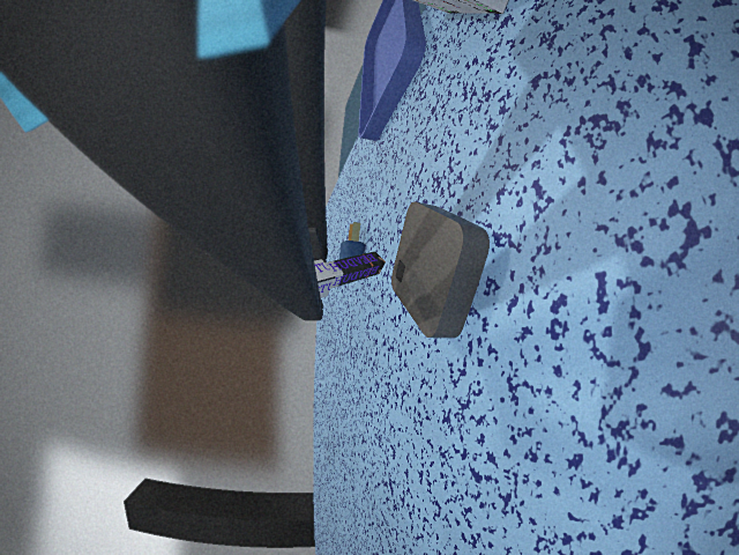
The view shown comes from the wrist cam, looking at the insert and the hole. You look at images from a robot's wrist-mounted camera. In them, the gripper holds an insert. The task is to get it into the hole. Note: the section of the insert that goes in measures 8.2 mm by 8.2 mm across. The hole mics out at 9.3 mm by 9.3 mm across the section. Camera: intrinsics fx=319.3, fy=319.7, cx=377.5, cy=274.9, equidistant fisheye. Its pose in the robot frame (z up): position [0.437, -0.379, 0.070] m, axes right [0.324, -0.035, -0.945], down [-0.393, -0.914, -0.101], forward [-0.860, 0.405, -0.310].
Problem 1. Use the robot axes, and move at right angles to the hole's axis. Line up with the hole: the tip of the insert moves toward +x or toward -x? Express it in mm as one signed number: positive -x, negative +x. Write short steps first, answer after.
Move toward the bottom of the picture ≈ 2.9 mm, along [-0.45, -0.89, 0.00]
Move further from the camera ≈ 1.0 mm, along [-0.89, 0.45, 0.00]
x: 2.9 × -0.45 + 1.0 × -0.89 = -2.2 mm
So: 2.2
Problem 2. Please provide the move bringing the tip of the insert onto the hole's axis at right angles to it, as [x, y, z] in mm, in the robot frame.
[-2.2, -2.1, 0.0]
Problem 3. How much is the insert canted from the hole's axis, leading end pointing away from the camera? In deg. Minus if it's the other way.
29
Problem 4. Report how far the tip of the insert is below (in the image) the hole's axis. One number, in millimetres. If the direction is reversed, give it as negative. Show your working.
Leading end at x=377, y=262, hole at x=400, y=271
Gap along the axis ≈ 12.5 mm
Pushed straight in, it lands at x=401, y=265
Its miss has a component of 5.9 px toward the top of the picture
Scale that way ≈ 2.06 px/mm
Offset = 5.9 / 2.06 = 2.9 mm
So: -2.9
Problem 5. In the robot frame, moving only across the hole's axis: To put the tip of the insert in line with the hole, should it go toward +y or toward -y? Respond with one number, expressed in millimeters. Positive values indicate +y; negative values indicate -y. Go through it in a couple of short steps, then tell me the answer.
Move toward the bottom of the picture ≈ 2.9 mm, along [-0.45, -0.89, 0.00]
Move further from the camera ≈ 1.0 mm, along [-0.89, 0.45, 0.00]
y: 2.9 × -0.89 + 1.0 × 0.45 = -2.1 mm
So: -2.1
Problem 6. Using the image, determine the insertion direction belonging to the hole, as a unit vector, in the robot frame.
[0.00, 0.00, -1.00]
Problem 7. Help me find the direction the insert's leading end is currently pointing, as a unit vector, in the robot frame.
[-0.30, 0.45, -0.84]
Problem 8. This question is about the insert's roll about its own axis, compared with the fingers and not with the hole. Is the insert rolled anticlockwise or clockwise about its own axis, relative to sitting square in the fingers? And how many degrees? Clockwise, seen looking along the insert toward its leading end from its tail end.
Hard to tell from this view: probably between 17 degrees anticlockwise and 49 degrees anticlockwise. A closer look or another angle would help.
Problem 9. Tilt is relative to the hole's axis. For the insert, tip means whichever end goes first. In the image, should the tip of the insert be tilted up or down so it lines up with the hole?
down
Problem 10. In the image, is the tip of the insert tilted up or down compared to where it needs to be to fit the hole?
up
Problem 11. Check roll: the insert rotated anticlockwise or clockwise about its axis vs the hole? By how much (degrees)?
Can't tell exactly from this view: probably between 43 degrees clockwise and 11 degrees clockwise. I'd look again from closer, or from another side.
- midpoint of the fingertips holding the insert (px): x=315, y=285
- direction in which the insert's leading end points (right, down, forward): [0.68, -0.21, 0.70]
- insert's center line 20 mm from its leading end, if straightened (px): x=335, y=257
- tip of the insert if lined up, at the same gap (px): x=376, y=268
